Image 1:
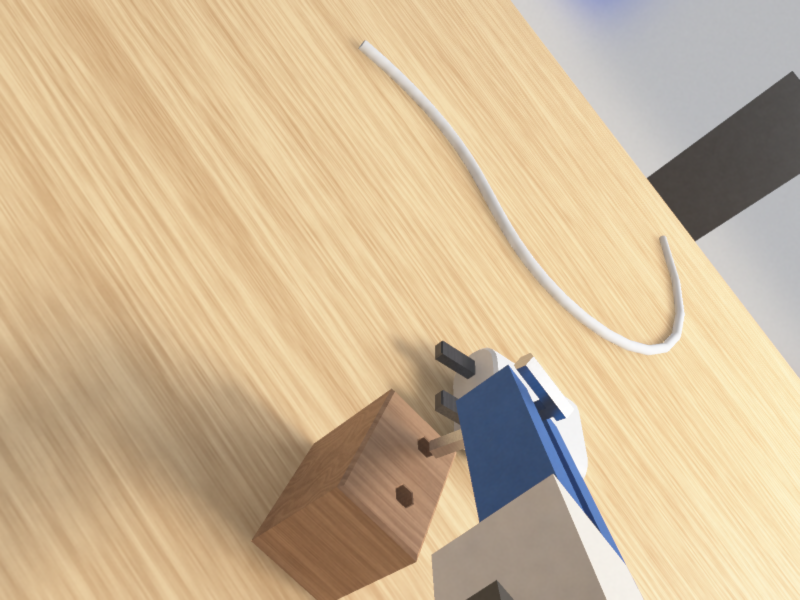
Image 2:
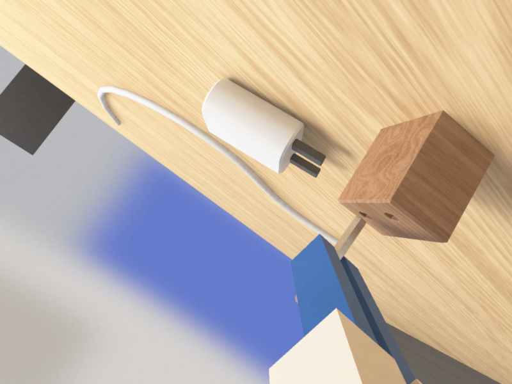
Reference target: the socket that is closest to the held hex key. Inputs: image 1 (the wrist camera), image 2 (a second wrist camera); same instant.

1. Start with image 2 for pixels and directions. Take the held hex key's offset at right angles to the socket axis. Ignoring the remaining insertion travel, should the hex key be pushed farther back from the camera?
Yes.

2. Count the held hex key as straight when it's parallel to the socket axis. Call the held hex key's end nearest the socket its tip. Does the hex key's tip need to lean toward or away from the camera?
It needs to lean toward the camera.

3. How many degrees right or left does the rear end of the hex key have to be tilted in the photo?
4° right.

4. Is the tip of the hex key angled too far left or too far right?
Too far right
